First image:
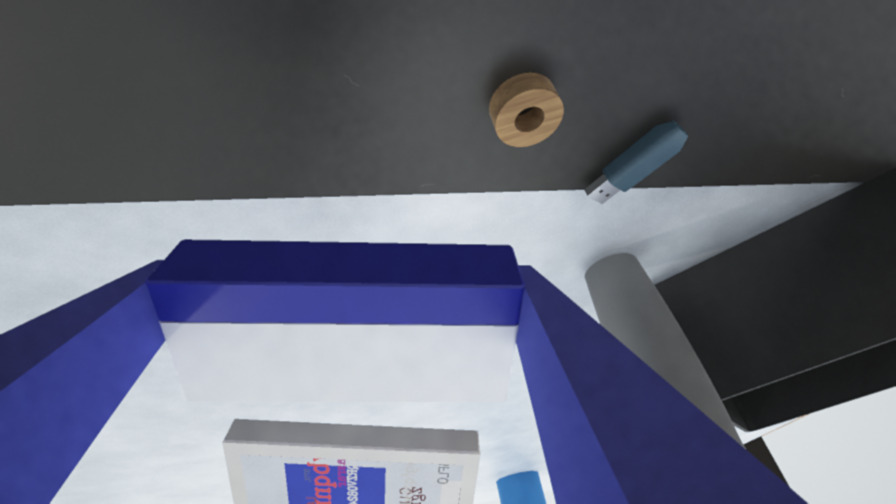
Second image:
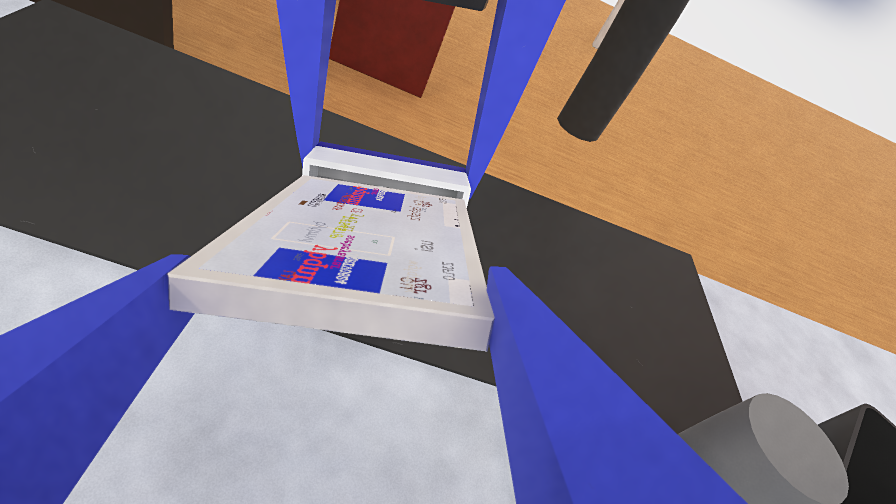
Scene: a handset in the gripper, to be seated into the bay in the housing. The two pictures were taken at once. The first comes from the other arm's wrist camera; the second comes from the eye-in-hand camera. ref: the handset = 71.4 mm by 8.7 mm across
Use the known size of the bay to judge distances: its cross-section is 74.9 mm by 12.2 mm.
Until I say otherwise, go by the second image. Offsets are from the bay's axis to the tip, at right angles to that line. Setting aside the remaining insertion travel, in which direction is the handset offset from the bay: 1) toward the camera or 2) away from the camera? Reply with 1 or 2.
1
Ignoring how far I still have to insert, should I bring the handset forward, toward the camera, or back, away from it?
I should bring it back.
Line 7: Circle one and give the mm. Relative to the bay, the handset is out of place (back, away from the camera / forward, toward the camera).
Forward, toward the camera, 3.5 mm
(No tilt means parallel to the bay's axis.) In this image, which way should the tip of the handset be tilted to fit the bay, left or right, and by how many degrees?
Left, 2.3 degrees
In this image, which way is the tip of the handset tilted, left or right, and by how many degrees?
Right, 2.3 degrees
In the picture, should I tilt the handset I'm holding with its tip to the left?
Yes
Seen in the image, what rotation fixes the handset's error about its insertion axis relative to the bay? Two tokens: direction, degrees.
clockwise 1.8
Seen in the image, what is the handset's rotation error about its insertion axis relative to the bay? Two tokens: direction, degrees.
anticlockwise 1.8
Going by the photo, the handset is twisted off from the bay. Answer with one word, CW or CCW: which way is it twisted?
CCW
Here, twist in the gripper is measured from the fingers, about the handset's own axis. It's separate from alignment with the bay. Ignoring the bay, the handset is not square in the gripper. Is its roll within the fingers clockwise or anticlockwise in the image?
Clockwise
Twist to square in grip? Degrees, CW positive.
-5.9°
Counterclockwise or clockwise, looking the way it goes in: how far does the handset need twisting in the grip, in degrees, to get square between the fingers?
counterclockwise, 5.9 degrees
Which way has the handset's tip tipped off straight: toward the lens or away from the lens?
Away from the lens, by 4.7°.
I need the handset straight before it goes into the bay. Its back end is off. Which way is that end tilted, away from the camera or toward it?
Toward the camera.
